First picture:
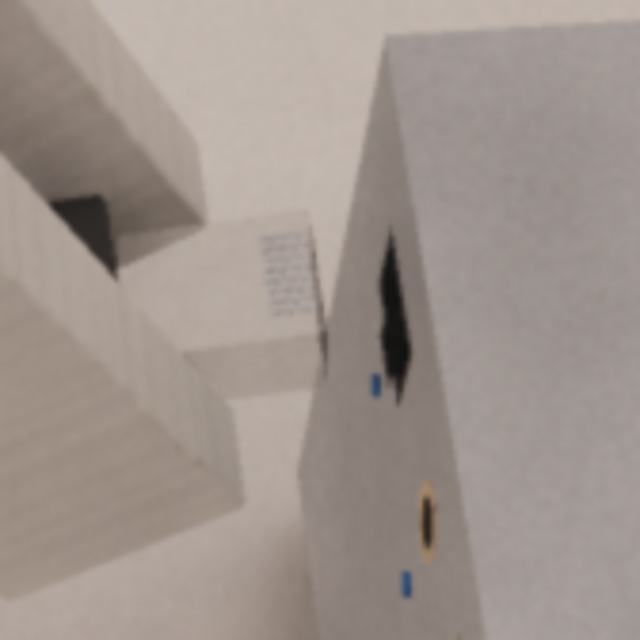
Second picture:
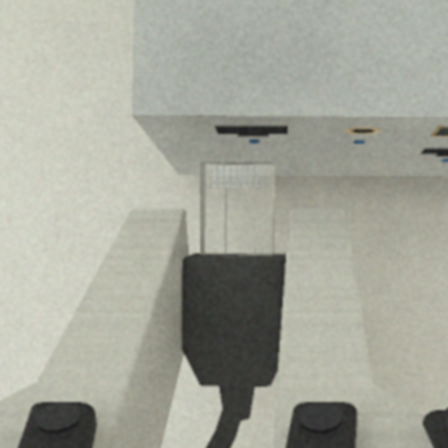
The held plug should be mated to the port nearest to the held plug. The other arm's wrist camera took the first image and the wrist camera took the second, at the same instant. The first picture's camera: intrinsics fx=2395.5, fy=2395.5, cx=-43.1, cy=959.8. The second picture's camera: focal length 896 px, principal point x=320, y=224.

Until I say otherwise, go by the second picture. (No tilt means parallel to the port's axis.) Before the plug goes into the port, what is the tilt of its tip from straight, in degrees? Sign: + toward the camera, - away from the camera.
+7.5°

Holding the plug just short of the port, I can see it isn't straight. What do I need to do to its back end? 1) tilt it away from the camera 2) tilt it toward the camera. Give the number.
2

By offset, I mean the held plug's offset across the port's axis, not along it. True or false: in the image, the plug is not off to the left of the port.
False

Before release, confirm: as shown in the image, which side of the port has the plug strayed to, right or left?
Left
